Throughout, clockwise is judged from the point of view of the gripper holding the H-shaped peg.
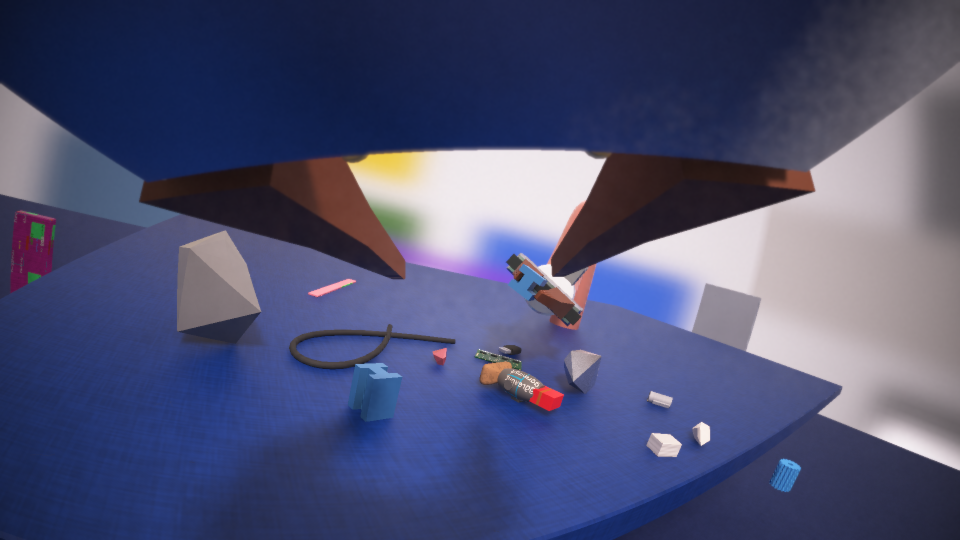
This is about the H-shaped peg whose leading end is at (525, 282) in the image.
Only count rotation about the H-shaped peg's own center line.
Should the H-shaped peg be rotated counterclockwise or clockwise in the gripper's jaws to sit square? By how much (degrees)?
Counterclockwise, 6°
